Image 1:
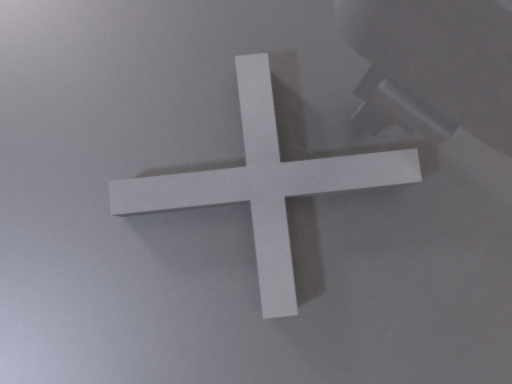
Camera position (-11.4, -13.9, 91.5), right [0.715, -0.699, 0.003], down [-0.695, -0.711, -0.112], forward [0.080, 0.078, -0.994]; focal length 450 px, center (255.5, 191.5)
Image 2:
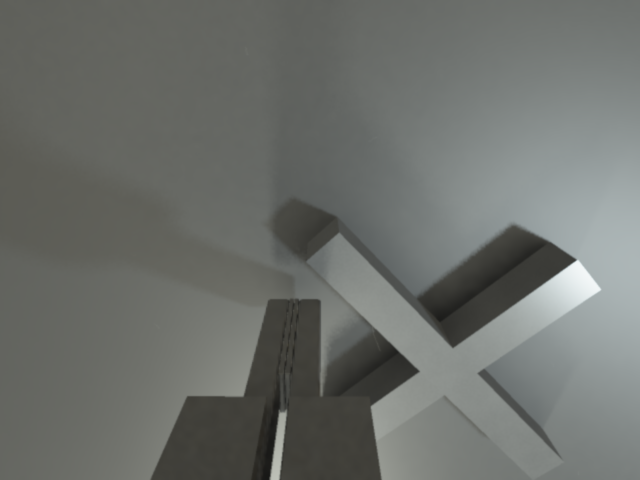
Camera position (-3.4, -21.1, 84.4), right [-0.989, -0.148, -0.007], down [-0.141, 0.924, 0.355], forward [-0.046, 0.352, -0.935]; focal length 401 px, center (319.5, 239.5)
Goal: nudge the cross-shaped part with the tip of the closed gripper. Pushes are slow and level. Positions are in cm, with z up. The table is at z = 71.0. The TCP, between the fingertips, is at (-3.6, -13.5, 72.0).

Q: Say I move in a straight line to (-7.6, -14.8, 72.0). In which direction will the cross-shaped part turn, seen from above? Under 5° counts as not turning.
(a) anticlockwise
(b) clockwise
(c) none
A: b
